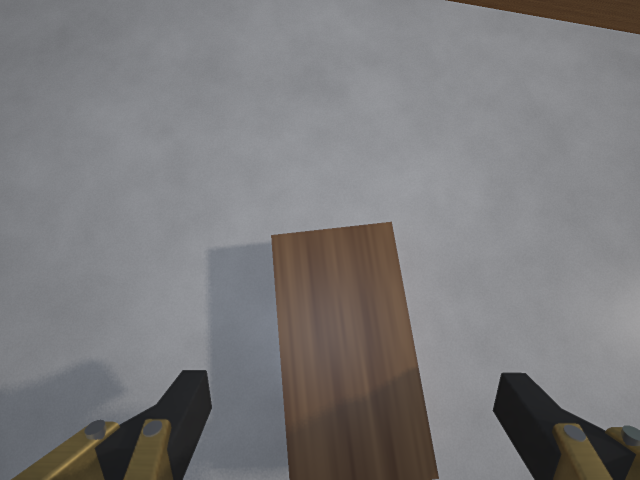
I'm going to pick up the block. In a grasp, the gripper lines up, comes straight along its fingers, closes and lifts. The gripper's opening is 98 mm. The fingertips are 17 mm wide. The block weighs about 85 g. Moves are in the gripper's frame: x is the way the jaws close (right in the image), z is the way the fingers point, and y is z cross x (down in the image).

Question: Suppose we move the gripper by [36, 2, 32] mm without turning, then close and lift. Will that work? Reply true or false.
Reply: false

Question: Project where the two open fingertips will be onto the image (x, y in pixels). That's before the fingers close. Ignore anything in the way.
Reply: [317, 338] and [543, 340]
